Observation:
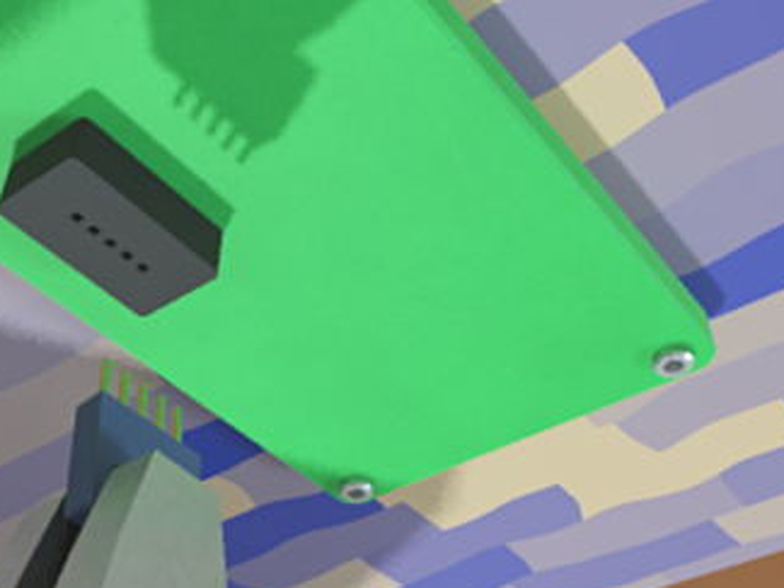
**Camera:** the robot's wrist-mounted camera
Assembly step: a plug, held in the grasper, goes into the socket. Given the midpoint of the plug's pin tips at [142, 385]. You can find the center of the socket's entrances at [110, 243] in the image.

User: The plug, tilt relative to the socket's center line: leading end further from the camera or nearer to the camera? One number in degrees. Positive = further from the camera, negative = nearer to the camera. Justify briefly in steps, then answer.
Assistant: Leading end at [142, 385]
10 mm back along its center line: [138, 462]
If it were straight, that would be at [128, 468]
The difference has a component of 6.8 px nearer to the camera
At about 5.66 px/mm, that's 6.8 / 5.66 = 1.2 mm
Its rear end leans asin(1.2 / 10) = 7° that way, so its leading end points further from the camera
Answer: 7

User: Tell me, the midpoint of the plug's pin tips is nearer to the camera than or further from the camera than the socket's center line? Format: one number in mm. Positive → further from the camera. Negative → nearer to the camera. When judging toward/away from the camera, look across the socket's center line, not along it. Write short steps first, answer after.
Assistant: Leading end at [142, 385], socket at [110, 243]
Gap along the axis ≈ 17.3 mm
Pushed straight in, it lands at [163, 264]
Its miss has a component of 10.1 px further from the camera
Scale that way ≈ 5.96 px/mm
Offset = 10.1 / 5.96 = 1.7 mm
Answer: 1.7

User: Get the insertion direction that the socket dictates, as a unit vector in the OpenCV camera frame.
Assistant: [0.02, -0.71, 0.71]

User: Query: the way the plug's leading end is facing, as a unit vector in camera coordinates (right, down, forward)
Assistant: [-0.09, -0.63, 0.77]

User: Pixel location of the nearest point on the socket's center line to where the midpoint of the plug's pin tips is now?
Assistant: [82, 365]
